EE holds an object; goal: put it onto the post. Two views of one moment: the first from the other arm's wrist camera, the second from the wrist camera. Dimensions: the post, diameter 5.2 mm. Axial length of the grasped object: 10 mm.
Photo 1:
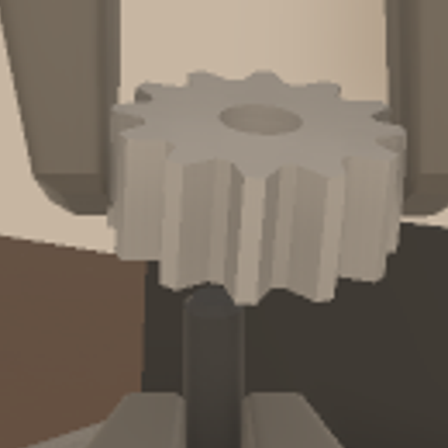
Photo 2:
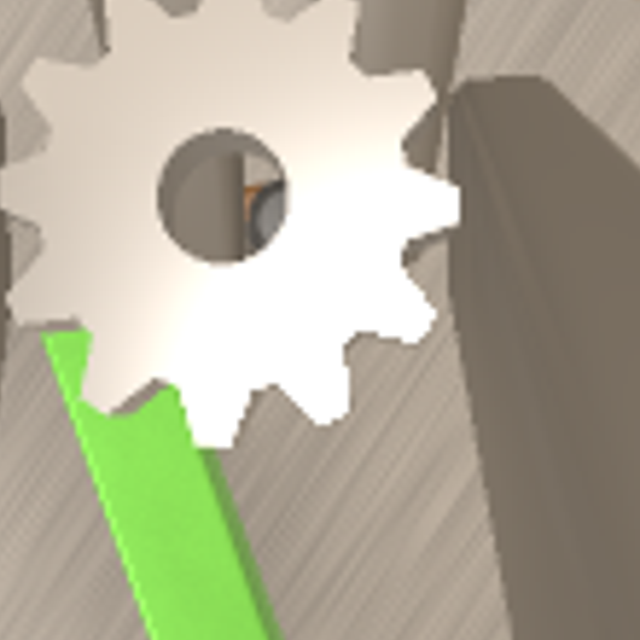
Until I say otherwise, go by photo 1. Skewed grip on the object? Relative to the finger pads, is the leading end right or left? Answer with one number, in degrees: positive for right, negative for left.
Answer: -4
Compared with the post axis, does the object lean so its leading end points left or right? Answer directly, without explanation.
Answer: Left
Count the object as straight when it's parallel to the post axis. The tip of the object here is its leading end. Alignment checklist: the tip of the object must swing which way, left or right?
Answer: right
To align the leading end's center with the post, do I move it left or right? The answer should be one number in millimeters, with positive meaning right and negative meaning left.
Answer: -3.2
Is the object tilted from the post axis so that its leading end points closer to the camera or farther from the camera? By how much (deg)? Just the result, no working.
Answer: 1° farther
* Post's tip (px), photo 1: (213, 296)
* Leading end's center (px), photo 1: (251, 234)
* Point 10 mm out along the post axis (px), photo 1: (213, 188)
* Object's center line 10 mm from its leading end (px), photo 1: (260, 124)
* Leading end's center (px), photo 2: (235, 214)
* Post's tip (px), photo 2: (290, 221)
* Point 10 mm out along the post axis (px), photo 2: (294, 208)
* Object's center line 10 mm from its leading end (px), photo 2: (223, 196)
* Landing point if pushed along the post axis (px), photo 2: (235, 221)
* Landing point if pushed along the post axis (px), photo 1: (250, 296)
